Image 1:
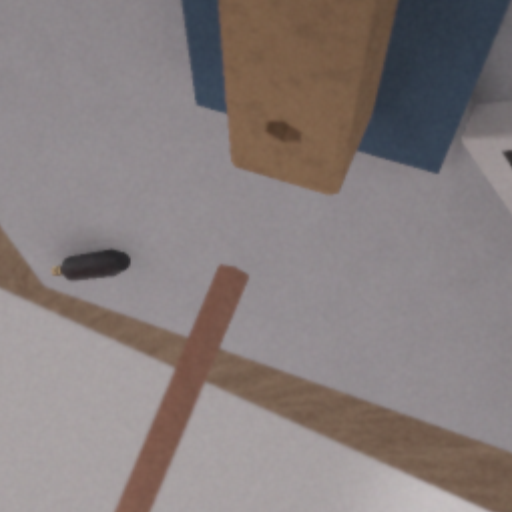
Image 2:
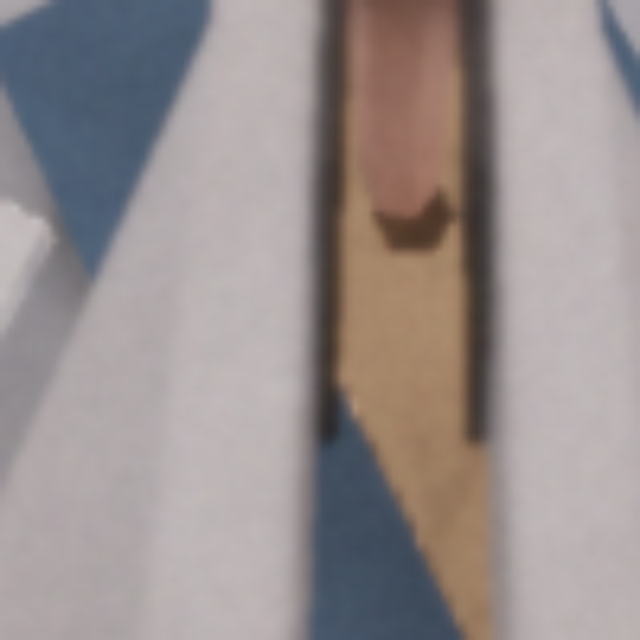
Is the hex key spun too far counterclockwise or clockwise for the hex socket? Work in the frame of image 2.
Clockwise
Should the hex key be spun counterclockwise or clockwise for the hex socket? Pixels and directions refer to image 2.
Counterclockwise
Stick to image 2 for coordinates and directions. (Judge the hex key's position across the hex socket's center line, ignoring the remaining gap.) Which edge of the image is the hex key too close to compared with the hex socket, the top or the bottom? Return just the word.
bottom
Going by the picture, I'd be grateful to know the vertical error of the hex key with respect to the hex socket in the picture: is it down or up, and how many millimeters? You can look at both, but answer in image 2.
Down, 1 mm
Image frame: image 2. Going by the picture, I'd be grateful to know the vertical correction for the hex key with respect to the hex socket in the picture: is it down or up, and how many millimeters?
Up, 1 mm
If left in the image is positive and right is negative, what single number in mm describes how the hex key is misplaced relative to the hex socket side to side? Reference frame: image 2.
+1 mm
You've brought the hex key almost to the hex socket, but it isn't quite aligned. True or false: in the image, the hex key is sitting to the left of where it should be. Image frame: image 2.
True
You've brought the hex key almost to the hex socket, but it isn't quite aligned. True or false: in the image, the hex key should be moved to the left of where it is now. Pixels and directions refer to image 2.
False
